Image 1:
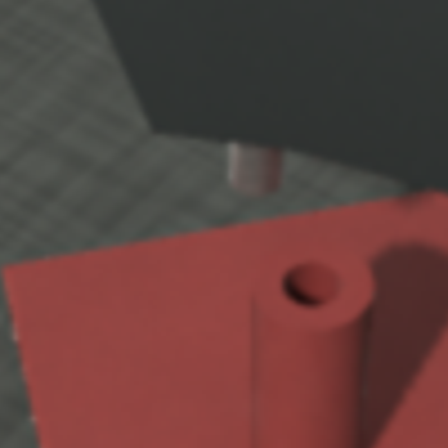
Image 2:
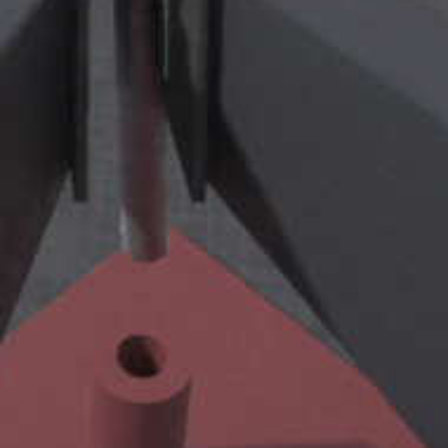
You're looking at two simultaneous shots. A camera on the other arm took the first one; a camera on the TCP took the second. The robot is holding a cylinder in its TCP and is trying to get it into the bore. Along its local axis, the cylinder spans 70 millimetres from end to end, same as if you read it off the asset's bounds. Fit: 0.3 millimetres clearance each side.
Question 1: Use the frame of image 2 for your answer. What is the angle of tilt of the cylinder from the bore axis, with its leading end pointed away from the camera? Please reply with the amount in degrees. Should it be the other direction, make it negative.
1
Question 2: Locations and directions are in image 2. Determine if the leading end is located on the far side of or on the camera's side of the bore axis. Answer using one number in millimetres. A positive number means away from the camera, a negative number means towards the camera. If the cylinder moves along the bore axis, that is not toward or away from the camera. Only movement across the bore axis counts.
6.5
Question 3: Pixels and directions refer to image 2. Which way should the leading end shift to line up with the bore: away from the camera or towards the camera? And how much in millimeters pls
Towards, 6.5 mm
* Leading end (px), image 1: [257, 178]
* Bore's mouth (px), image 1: [312, 284]
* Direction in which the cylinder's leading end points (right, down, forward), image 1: [0.08, 0.55, 0.83]
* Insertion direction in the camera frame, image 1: [0.05, 0.60, 0.80]
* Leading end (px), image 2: [145, 247]
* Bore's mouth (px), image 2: [141, 356]
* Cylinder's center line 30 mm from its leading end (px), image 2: [140, 55]
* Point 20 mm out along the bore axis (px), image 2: [150, 239]
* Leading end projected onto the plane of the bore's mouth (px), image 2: [140, 309]
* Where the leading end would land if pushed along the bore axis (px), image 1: [257, 258]
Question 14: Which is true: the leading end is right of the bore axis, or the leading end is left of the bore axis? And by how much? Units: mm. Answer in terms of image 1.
Left, 5.5 mm
